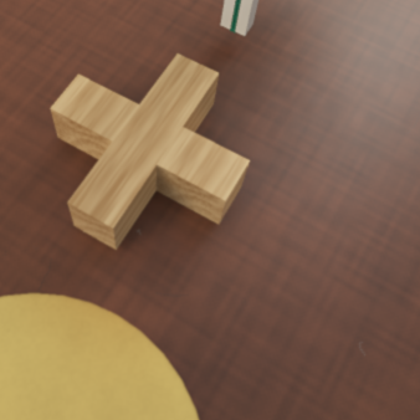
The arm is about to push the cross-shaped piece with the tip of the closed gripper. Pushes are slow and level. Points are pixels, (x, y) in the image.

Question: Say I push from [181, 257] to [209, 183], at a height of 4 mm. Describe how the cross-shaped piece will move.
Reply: It slides, and turns counterclockwise by about 20° (seen from above).
